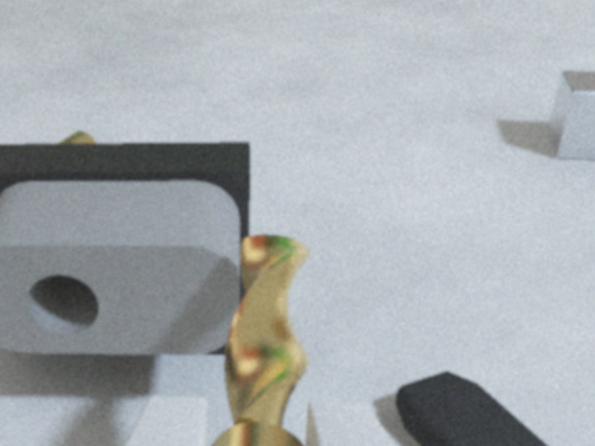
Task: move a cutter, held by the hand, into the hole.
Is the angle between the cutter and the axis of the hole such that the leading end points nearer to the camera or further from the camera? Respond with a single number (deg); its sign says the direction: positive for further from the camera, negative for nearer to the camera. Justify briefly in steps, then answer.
If it were straight, the cutter would be seen about 31° from end-on
It's seen about 30° from end-on
Its tail end leans 31 - 30 = 1° nearer to the camera, so its leading end points further from the camera
=> 1
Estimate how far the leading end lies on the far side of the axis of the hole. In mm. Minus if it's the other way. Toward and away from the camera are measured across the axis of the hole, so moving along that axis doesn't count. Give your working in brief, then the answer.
Leading end at x=275, y=248, hole at x=63, y=305
Gap along the axis ≈ 2.4 mm
Pushed straight in, it lands at x=275, y=241
Its miss has a component of 91.8 px nearer to the camera
Scale that way ≈ 4.9 px/mm
Offset = 91.8 / 4.9 = 18.7 mm
=> -18.7
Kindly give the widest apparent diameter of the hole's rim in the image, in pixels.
73 px
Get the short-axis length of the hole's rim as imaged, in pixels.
58 px
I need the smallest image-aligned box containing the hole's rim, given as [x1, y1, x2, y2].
[27, 275, 98, 333]
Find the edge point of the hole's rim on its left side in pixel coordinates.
x=27, y=300
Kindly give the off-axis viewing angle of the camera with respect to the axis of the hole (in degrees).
37 deg
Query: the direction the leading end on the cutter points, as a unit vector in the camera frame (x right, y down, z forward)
[0.14, -0.57, 0.81]
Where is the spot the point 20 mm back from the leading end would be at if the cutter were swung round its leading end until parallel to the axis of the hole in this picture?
x=280, y=320
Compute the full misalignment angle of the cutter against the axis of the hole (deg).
4 deg
